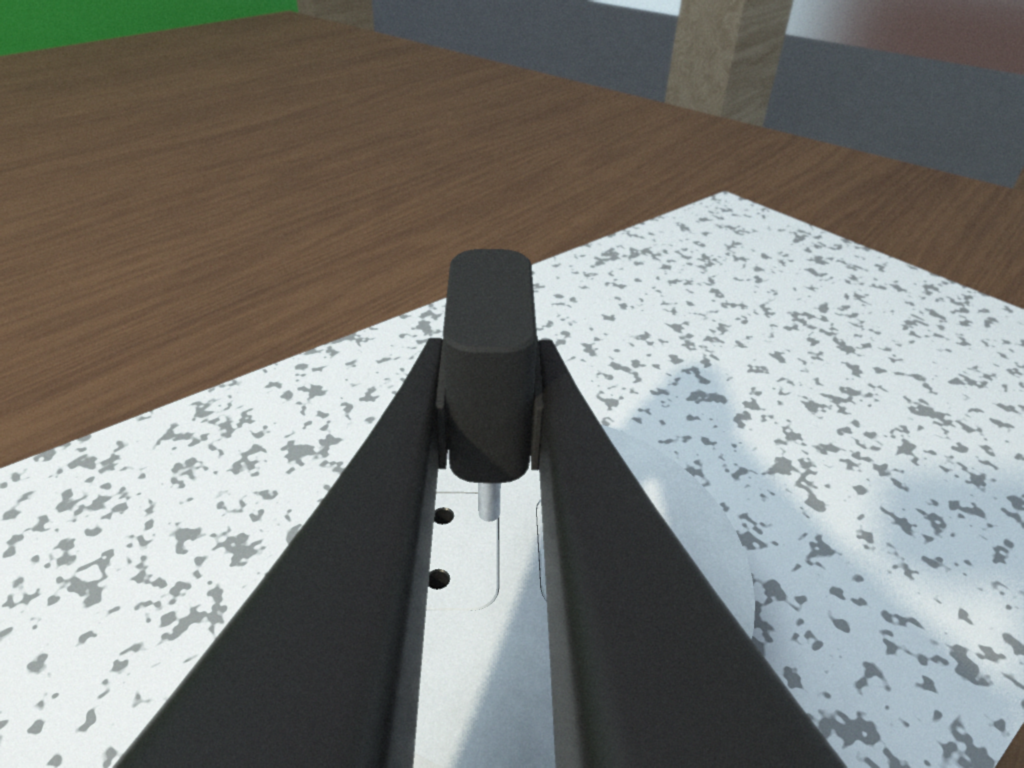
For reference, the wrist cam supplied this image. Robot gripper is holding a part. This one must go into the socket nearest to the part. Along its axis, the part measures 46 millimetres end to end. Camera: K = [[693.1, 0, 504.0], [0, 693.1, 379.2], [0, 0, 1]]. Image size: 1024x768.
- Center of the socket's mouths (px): x=440, y=546
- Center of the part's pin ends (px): x=489, y=479
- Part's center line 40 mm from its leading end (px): x=490, y=322
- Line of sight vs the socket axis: 39°
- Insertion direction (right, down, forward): [-0.02, 0.79, 0.62]
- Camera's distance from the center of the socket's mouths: 17.3 cm
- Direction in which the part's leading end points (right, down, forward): [-0.02, 0.78, 0.62]
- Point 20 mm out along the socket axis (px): x=437, y=489
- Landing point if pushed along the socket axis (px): x=488, y=564
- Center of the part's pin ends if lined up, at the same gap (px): x=435, y=461
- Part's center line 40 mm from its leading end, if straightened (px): x=491, y=320
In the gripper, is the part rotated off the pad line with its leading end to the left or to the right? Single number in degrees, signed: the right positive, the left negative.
0
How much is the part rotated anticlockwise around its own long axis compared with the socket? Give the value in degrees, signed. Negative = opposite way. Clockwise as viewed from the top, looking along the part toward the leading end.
0
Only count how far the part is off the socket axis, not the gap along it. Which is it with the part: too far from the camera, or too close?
Too close to the camera, 6.0 mm.
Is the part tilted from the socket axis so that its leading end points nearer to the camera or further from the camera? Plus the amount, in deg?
Further, 1°
